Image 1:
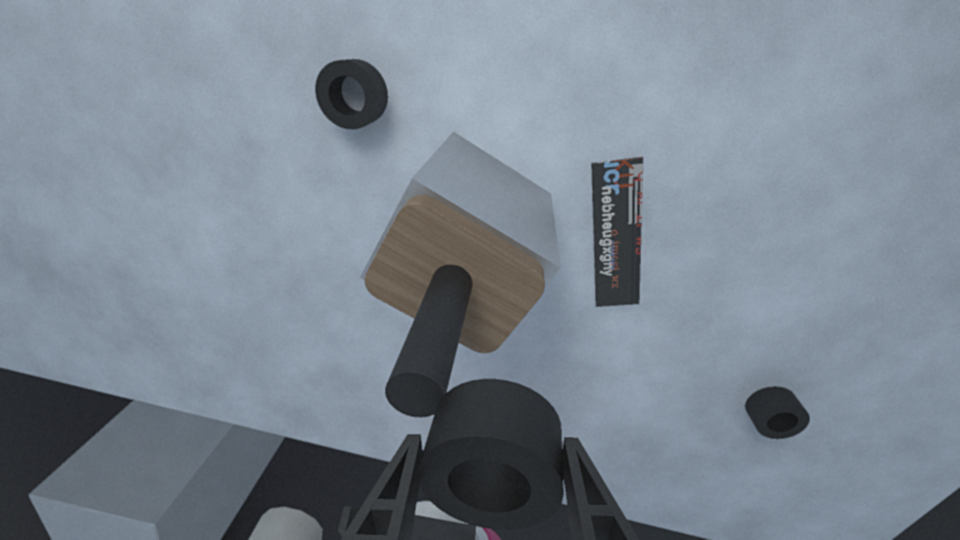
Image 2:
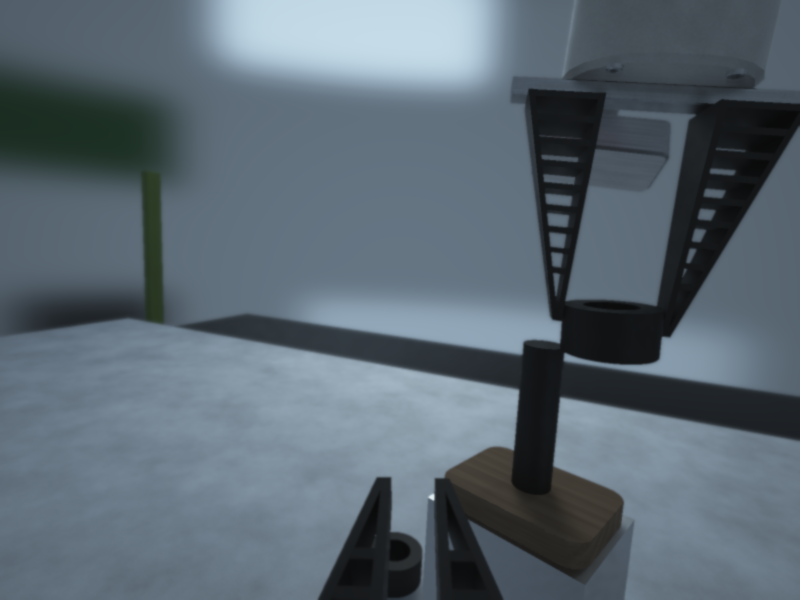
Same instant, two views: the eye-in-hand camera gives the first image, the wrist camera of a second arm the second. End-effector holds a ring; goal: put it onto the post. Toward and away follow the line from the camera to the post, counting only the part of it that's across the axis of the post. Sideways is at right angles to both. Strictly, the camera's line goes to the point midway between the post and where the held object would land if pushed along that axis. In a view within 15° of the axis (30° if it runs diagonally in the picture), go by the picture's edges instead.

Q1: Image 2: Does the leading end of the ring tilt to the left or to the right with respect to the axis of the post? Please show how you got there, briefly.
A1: Leading end at (607, 352)
10 mm back along its center line: (609, 325)
If it were straight, that would be at (610, 325)
The difference has a component of 0.9 px to the left
At about 3.01 px/mm, that's 0.9 / 3.01 = 0.3 mm
Its tail end leans asin(0.3 / 10) = 2° that way, so its leading end points to the right
Answer: Right
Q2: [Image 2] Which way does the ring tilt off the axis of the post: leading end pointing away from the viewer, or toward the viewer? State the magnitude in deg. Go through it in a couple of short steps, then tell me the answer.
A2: If it were straight, the ring would be seen about 78° from end-on
It's seen about 77° from end-on
Its tail end leans 78 - 77 = 1° toward the viewer, so its leading end points away from the viewer
Answer: Away, 1°
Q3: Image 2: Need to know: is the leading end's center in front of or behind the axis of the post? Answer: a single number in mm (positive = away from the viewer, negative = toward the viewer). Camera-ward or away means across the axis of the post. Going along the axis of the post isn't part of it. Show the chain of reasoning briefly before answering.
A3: Image 2: leading end at (607, 352), post at (544, 344)
Image 1: leading end at (497, 425), post at (414, 395)
Let g be the gap along the axis, d the offset away from image 2's camera, and s the offset to the right in image 2
s ≈ 22.8 mm
In image 2 it looks -0.3 mm out along the axis: 0.98 g + 0.21 d - 0.01 s = -0.3
In image 1 it looks 0.8 mm out along the axis: 0.74 g - 0.67 d - 0.1 s = 0.8
Solving: g = 0.7 mm, d = -3.8 mm
Answer: -3.8
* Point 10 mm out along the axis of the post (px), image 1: (404, 426)
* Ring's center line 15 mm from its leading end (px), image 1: (490, 477)
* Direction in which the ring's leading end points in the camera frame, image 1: [0.14, -0.49, 0.86]
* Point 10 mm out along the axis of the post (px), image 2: (546, 319)
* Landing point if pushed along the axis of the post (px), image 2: (607, 354)
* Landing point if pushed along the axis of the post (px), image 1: (497, 423)
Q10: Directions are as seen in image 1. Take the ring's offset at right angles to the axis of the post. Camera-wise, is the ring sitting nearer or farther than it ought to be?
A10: farther
